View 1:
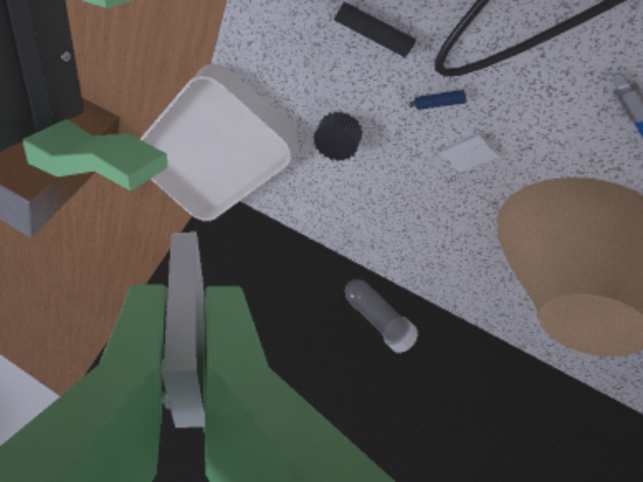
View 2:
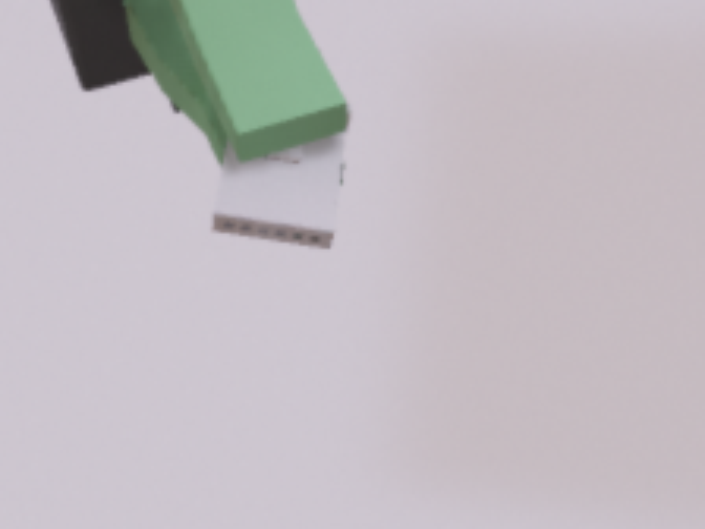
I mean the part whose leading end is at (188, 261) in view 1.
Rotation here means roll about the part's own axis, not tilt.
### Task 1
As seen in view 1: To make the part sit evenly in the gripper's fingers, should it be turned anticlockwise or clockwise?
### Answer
clockwise
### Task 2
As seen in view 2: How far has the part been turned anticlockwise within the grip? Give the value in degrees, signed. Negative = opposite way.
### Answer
-6
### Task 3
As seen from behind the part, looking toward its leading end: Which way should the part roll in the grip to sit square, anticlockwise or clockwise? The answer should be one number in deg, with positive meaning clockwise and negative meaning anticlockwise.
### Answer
+6
